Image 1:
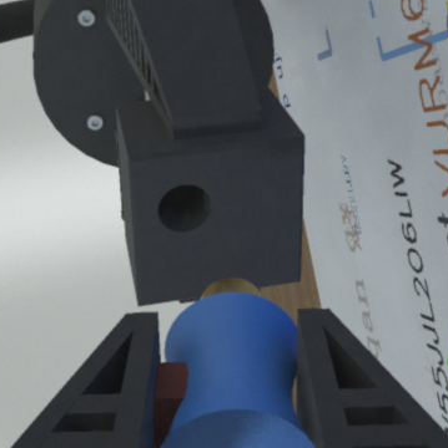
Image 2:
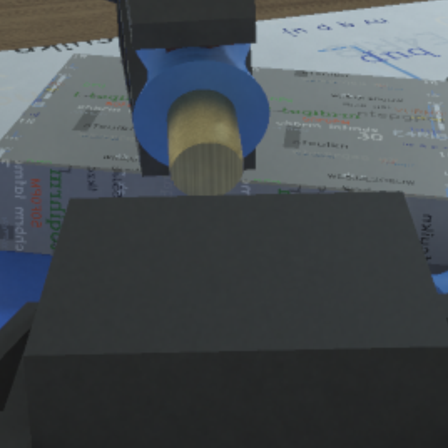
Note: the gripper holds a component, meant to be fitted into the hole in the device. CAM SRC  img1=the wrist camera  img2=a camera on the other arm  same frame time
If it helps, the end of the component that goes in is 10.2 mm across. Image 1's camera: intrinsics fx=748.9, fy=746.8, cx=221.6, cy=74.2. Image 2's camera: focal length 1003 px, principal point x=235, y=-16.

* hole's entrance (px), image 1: x=184, y=208
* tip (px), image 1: x=231, y=303
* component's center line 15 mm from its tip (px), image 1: x=233, y=366
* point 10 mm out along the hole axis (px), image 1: x=194, y=237
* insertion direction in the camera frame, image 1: [-0.22, -0.35, 0.91]
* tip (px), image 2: x=207, y=171
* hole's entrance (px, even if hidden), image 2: x=192, y=276
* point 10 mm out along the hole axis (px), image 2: x=195, y=227
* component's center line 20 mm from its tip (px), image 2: x=198, y=85
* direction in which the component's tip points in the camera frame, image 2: [0.09, 0.49, -0.87]
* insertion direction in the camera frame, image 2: [0.01, 0.30, -0.96]
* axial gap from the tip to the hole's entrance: 29 mm
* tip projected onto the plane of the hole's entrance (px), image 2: x=202, y=296
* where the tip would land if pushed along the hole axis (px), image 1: x=197, y=211
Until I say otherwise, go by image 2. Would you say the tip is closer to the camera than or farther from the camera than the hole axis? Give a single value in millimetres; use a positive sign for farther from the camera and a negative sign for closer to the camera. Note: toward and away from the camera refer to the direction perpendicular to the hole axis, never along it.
+2
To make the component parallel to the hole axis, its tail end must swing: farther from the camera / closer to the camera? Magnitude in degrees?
12° farther
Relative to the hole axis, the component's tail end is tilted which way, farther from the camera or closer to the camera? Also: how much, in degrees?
12° closer
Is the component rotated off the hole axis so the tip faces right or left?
right
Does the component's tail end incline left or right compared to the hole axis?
left
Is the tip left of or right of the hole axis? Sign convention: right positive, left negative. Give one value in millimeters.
+1
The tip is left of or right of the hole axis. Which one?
right
